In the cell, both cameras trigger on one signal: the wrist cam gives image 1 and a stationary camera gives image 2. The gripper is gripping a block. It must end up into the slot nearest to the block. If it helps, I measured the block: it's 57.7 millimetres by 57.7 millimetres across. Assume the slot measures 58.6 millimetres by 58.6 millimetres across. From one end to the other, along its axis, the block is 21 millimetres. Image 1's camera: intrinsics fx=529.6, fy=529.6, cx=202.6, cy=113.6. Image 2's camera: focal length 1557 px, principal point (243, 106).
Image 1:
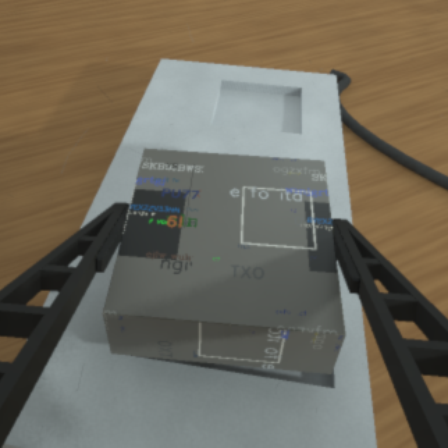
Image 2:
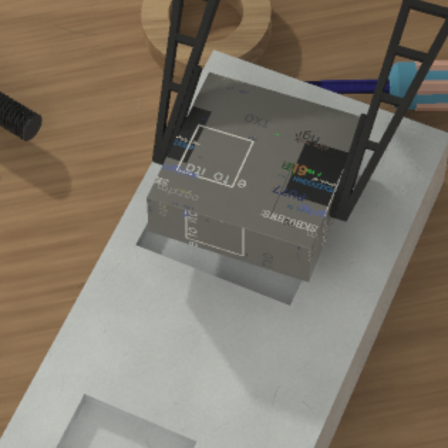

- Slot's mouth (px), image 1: (235, 283)
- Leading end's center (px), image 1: (225, 269)
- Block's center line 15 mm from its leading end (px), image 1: (227, 238)
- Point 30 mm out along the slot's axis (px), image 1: (241, 213)
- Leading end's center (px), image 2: (257, 191)
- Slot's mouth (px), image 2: (246, 206)
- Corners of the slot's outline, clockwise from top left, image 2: (206, 113), (354, 168), (290, 305), (135, 244)
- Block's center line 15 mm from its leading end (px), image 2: (257, 166)
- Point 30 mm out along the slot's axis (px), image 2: (243, 163)
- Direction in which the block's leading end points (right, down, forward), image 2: [-0.01, 0.62, 0.79]
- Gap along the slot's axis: 9 mm
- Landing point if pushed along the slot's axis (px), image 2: (257, 203)
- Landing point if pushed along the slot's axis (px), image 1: (224, 287)
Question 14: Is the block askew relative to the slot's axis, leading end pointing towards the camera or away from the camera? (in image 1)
Away
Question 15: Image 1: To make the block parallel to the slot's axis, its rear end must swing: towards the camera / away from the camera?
Away
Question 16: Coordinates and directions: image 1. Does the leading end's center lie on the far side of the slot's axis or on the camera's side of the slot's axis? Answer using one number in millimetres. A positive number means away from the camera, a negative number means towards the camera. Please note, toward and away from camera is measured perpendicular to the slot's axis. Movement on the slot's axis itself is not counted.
-2
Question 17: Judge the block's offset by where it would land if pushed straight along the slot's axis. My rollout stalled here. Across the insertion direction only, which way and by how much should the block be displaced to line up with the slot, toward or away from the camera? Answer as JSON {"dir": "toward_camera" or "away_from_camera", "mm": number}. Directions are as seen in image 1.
{"dir": "away_from_camera", "mm": 2}
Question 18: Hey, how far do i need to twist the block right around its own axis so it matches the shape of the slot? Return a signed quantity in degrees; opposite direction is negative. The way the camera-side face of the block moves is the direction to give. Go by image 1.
-4
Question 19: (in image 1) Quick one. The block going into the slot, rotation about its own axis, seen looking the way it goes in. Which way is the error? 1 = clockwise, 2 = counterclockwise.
2
